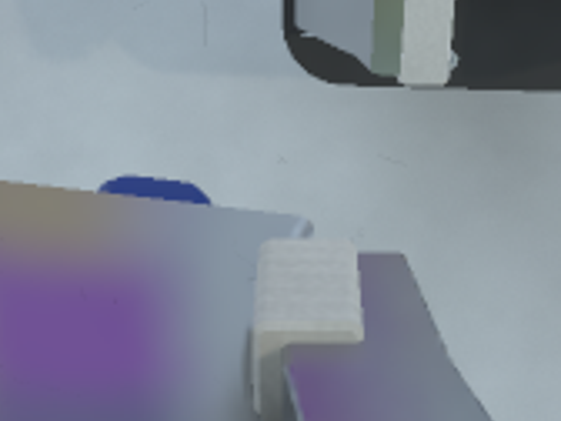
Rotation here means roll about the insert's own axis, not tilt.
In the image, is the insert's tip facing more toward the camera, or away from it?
away
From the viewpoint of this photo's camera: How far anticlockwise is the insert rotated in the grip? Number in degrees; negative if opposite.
-7
